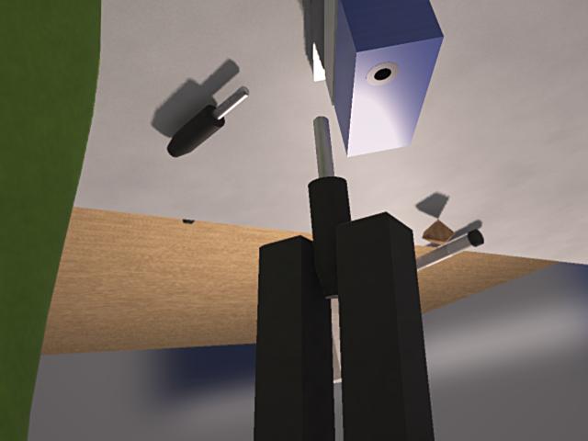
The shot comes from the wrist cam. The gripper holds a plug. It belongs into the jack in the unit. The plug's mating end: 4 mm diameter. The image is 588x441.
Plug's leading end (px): (320, 118)
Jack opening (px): (382, 74)
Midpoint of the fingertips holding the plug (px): (332, 236)
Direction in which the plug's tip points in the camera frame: [-0.08, -0.95, 0.30]
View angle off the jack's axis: 53.1°
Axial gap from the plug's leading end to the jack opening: 6.2 mm
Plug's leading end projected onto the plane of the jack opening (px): (315, 99)
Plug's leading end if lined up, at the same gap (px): (388, 93)

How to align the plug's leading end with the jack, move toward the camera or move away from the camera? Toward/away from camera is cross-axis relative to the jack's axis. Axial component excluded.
Toward

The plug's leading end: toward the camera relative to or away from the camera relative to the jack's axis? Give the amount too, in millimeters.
1.3 mm away

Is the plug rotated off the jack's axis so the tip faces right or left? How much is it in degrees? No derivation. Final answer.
7.4° right

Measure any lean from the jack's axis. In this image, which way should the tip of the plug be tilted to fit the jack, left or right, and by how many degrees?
Left, 7.4 degrees

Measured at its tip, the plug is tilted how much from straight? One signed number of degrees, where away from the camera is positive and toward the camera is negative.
-4.6°

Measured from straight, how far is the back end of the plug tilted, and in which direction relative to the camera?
4.6°, away from the camera
